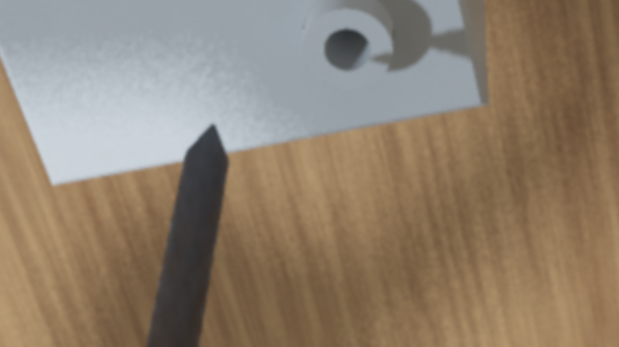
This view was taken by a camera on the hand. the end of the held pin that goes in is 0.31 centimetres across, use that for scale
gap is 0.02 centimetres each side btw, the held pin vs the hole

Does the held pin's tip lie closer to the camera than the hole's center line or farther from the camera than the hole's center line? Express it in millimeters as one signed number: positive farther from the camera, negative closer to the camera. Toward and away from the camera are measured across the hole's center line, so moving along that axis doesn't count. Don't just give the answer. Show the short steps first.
Tip at (212, 126), hole at (347, 49)
Gap along the axis ≈ 10.4 mm
Pushed straight in, it lands at (225, 53)
Its miss has a component of 21.6 px farther from the camera
Scale that way ≈ 11.89 px/mm
Offset = 21.6 / 11.89 = 1.8 mm
Answer: +1.8
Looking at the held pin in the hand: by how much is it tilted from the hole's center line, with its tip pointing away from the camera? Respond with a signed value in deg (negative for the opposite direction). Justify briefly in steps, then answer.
Tip at (212, 126)
20 mm back along its center line: (182, 290)
If it were straight, that would be at (183, 293)
The difference has a component of 3.1 px closer to the camera
At about 12.89 px/mm, that's 3.1 / 12.89 = 0.2 mm
Its rear end leans asin(0.2 / 20) = 1° that way, so its tip points farther from the camera
Answer: +1
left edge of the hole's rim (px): (323, 46)
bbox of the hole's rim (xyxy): [323, 28, 370, 70]
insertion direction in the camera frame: [0.00, -0.65, 0.76]
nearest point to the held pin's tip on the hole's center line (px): (341, 122)
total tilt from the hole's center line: 1°
